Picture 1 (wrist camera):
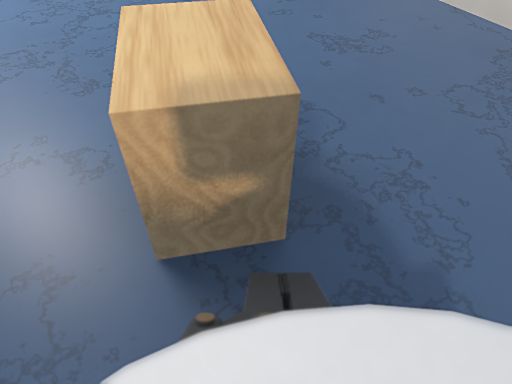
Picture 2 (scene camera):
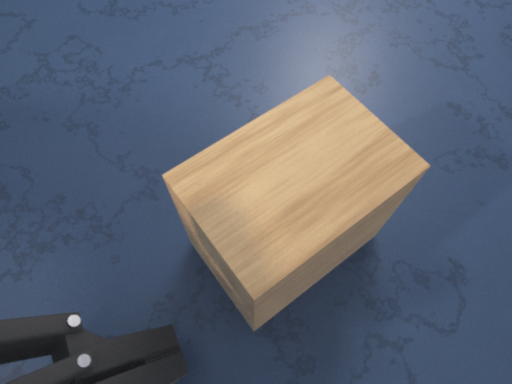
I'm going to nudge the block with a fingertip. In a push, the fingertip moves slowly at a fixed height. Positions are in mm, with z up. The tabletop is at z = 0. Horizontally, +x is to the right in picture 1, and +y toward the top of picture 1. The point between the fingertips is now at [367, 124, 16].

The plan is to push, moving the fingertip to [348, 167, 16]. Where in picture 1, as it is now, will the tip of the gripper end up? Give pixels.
[231, 208]

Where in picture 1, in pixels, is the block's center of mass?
[204, 124]

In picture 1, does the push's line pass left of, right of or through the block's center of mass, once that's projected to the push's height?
Through it

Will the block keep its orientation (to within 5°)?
Yes
